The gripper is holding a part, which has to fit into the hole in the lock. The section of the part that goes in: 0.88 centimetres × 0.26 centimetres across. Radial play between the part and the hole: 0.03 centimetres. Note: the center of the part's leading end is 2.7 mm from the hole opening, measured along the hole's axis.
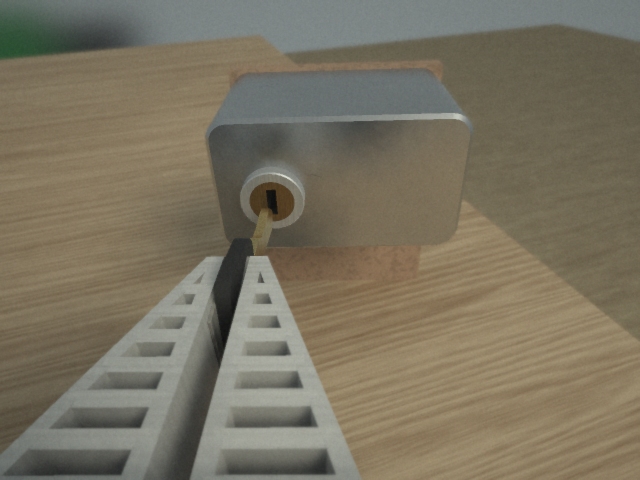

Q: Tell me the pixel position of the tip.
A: (268, 213)
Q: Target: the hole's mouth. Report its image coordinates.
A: (272, 202)
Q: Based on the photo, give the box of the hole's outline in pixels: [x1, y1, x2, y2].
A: [265, 189, 278, 214]
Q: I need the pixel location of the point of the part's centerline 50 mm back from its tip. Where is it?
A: (230, 318)
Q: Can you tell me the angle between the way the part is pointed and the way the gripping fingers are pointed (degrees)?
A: 8°
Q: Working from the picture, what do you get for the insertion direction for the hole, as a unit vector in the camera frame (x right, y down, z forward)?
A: [0.01, -0.57, 0.82]
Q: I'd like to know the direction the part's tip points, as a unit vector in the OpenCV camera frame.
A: [0.08, -0.53, 0.84]
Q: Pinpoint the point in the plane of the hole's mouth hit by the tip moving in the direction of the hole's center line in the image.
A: (269, 209)
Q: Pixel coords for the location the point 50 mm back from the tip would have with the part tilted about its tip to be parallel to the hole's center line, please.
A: (246, 325)
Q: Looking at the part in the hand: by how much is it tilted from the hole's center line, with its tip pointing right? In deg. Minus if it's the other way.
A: +5
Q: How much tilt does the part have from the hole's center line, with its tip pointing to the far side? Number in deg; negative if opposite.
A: +1
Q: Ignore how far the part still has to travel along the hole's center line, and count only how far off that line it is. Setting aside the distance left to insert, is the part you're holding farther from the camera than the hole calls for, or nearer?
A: Farther
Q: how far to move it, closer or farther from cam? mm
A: closer, 2.9 mm
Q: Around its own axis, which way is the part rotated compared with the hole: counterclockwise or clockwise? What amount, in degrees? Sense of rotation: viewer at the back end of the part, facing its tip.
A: 0°
